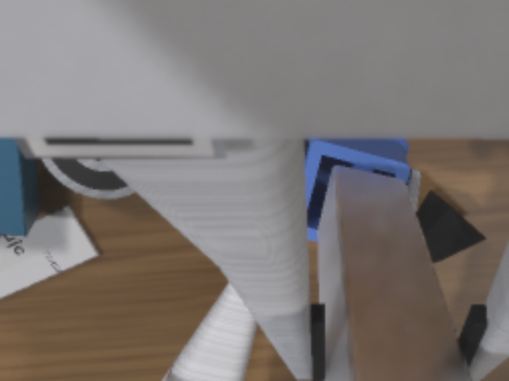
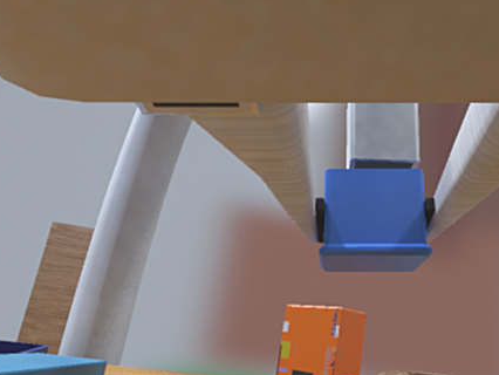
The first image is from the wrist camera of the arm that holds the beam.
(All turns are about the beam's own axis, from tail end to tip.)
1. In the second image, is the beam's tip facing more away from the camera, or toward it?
Toward

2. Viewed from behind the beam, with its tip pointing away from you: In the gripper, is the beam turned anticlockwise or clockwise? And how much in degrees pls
Clockwise, 13°

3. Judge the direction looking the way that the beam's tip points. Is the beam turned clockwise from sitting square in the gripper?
Yes

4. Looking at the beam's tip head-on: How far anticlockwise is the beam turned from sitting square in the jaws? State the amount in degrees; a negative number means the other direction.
13

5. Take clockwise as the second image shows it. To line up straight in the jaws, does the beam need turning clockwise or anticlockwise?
Clockwise
